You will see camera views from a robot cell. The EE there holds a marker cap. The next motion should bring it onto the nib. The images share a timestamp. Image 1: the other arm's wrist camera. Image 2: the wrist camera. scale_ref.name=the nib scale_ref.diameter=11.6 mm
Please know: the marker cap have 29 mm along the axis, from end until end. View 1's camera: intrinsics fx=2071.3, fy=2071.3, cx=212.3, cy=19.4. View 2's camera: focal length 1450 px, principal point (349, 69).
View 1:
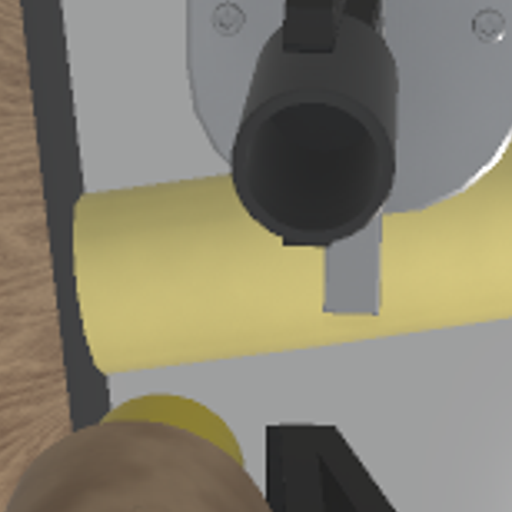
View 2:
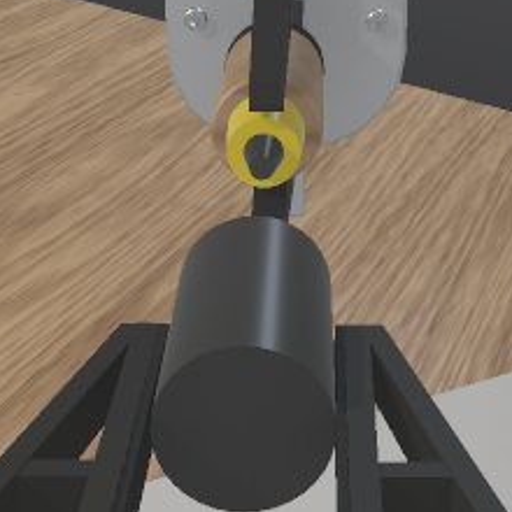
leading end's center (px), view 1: (312, 167)
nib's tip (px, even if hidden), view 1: (178, 423)
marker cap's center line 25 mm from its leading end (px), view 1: (324, 91)
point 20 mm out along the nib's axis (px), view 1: (211, 314)
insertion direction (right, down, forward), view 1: [-0.11, 0.24, -0.97]
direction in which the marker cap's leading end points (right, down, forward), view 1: [-0.10, 0.25, -0.96]
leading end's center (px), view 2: (255, 285)
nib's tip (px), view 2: (261, 168)
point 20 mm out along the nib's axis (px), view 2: (255, 220)
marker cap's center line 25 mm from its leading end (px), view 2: (245, 408)
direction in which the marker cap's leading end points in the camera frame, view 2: [-0.03, -0.27, 0.96]
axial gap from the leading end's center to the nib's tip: 53.0 mm
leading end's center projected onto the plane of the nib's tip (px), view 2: (273, 129)
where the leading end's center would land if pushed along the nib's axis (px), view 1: (260, 406)

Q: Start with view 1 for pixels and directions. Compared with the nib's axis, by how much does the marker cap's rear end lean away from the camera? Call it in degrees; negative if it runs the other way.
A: 0

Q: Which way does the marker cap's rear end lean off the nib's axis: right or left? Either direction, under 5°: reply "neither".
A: neither

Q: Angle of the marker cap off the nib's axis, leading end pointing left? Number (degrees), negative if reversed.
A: -1

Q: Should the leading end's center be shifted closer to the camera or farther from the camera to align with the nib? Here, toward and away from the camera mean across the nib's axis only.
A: farther

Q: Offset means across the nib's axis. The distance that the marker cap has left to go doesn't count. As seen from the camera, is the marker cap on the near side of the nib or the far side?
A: near
